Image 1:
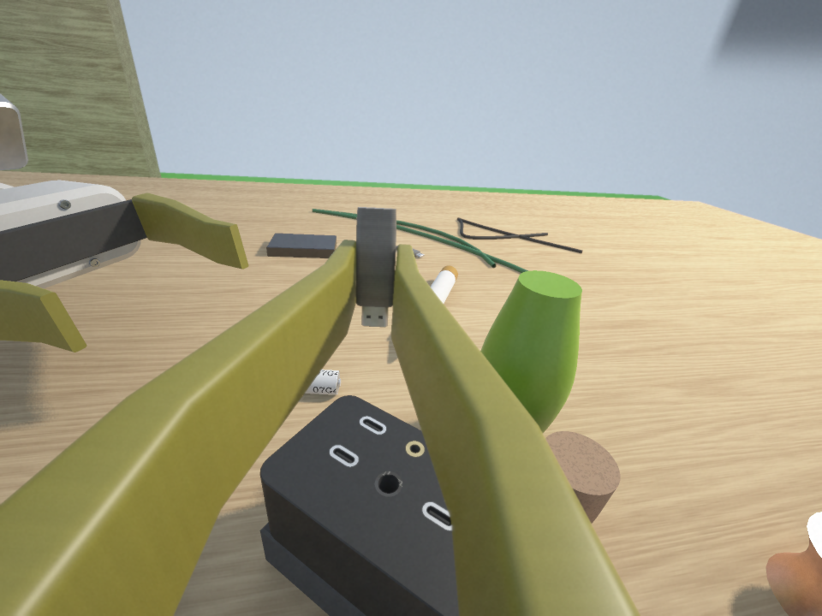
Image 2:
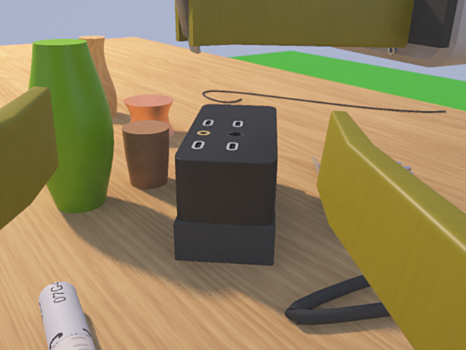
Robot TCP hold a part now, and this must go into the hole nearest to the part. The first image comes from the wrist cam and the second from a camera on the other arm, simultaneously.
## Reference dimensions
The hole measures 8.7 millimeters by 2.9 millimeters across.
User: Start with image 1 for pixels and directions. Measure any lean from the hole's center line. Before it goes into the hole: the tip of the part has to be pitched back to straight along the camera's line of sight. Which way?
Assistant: Away from the lens
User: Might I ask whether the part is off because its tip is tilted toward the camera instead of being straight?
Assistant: Yes
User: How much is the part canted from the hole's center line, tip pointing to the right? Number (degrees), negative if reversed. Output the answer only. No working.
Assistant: 1
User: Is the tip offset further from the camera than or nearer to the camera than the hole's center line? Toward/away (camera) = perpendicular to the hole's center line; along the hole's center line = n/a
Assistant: Further
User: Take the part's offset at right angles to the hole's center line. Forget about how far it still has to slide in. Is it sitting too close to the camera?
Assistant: No
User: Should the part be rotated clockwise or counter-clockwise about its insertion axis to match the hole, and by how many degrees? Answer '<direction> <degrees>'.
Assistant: clockwise 31
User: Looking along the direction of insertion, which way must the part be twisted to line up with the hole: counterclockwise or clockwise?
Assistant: clockwise
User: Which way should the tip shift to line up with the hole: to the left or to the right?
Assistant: Right
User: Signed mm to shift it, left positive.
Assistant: -0.9 mm
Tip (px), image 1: x=374, y=325
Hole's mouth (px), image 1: x=372, y=425
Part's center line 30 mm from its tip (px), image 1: x=376, y=229
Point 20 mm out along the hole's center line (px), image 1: x=374, y=383
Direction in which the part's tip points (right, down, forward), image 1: [-0.05, 0.96, 0.29]
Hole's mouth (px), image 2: x=198, y=144
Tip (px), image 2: x=195, y=51
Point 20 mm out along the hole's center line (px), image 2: x=197, y=103
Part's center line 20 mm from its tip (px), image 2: x=185, y=4
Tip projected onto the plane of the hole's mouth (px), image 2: x=197, y=145
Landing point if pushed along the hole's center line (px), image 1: x=370, y=423
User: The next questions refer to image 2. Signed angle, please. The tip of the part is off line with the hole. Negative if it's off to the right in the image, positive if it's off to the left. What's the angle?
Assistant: -11°
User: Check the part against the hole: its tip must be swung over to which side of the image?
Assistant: Left
